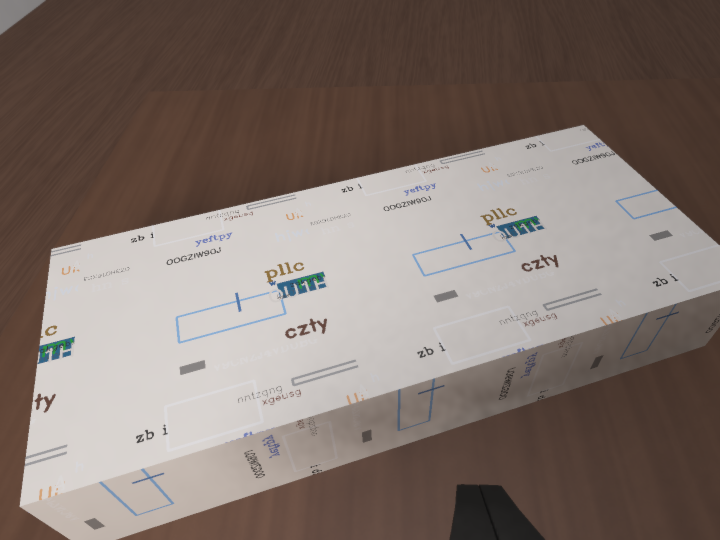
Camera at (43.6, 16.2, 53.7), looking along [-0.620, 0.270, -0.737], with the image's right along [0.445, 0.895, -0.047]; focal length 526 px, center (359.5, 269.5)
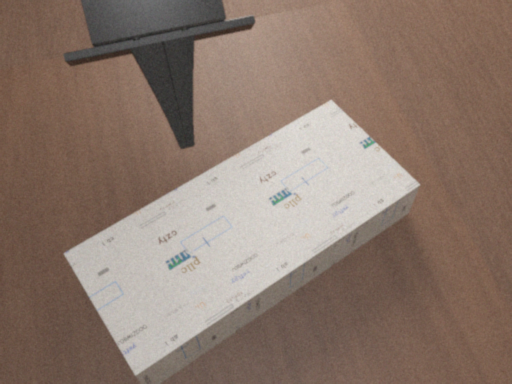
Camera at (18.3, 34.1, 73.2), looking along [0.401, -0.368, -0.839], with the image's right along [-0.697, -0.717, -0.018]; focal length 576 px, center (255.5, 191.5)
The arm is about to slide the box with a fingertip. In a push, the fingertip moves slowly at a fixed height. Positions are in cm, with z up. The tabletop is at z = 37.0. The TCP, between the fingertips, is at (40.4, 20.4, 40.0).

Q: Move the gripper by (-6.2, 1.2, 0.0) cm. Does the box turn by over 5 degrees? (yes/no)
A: no
